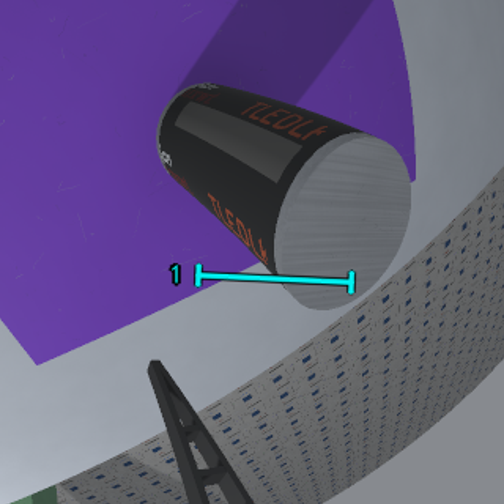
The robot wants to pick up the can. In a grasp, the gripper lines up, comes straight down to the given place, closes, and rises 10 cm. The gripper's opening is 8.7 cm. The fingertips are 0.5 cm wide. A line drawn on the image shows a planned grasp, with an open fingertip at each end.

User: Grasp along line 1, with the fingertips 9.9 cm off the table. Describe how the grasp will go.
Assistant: A finger catches its edge, and pushes it aside.
